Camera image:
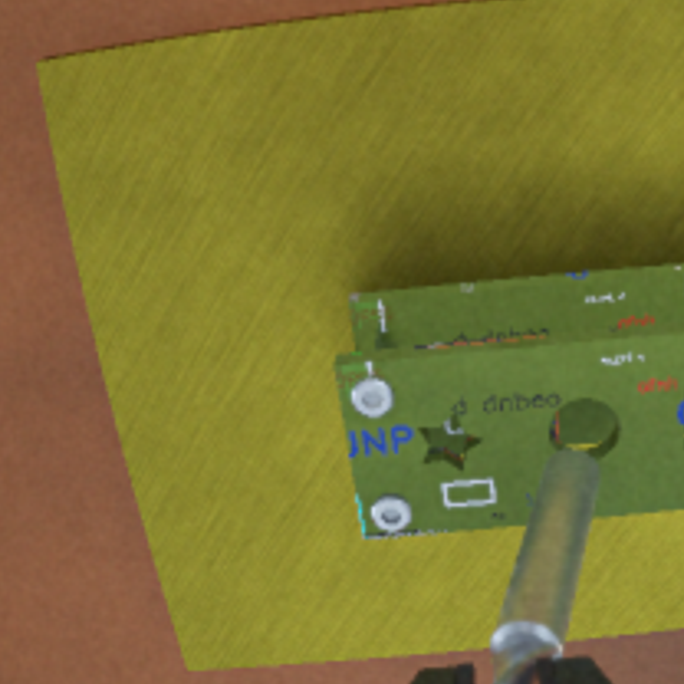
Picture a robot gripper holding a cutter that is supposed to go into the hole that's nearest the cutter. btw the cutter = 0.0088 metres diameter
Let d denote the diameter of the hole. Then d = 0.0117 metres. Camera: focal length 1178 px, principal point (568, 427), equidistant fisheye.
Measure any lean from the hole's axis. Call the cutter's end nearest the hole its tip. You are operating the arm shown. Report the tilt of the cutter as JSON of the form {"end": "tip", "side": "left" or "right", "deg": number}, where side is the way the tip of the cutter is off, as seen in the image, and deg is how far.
{"end": "tip", "side": "right", "deg": 12}
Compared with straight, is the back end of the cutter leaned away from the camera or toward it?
Toward the camera
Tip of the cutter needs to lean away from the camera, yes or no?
No
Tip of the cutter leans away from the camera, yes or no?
Yes
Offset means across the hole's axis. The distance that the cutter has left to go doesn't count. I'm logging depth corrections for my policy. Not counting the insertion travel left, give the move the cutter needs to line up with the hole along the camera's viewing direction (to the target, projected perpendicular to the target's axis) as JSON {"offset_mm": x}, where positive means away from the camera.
{"offset_mm": -1.3}
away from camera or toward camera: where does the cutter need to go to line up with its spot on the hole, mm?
toward camera, 1.3 mm
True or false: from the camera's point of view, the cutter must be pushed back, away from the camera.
False
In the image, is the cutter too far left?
Yes
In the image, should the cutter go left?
No
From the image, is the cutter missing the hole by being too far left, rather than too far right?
Yes
